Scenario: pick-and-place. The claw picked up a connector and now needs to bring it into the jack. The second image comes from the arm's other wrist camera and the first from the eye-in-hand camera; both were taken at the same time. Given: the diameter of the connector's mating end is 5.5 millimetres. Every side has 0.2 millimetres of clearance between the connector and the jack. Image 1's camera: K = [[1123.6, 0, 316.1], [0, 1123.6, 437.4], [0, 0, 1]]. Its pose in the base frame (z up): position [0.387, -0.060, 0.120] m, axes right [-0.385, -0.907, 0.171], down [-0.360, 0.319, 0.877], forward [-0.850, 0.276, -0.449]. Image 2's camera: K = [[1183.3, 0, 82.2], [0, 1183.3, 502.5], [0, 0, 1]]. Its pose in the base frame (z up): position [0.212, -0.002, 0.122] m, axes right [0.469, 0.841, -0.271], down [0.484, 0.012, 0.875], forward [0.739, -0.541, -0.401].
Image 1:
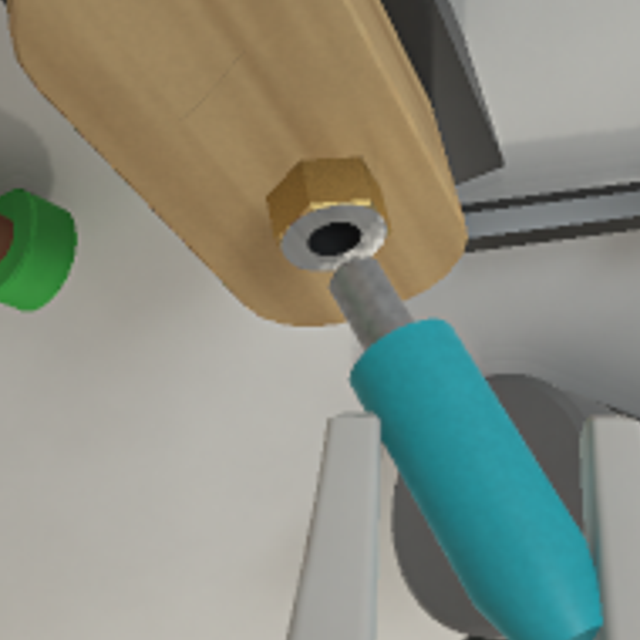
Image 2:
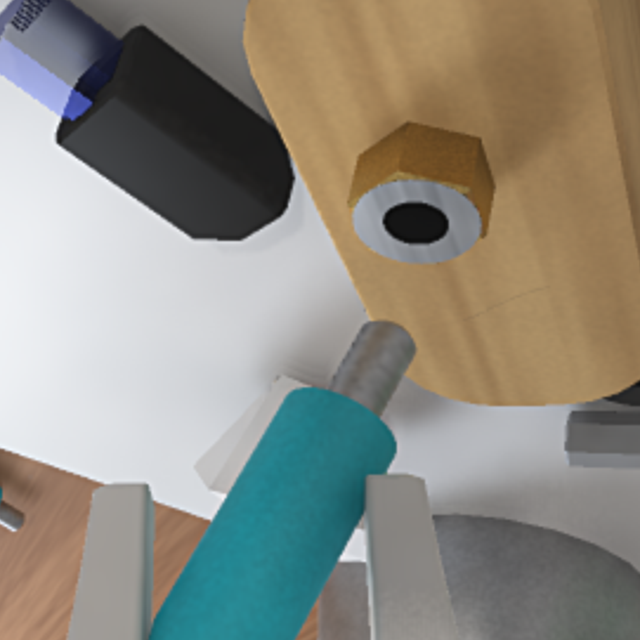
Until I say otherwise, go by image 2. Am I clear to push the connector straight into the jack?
Not yet. Tilt the connector's back end 15° right, pivoting on its leading end. Move the connector 5.7 mm closer to the camera. Then guide it straight in.
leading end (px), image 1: (350, 270)
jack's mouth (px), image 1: (334, 239)
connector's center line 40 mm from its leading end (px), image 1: (561, 627)
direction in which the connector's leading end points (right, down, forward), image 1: [-0.42, -0.80, 0.42]
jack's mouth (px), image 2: (415, 223)
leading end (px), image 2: (392, 334)
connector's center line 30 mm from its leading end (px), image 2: (239, 603)
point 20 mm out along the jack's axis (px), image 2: (378, 409)
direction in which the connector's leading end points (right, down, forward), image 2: [0.51, -0.80, 0.32]
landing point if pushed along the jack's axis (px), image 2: (406, 262)
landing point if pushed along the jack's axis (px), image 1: (335, 204)
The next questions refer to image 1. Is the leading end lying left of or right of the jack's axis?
right
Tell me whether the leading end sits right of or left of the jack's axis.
right
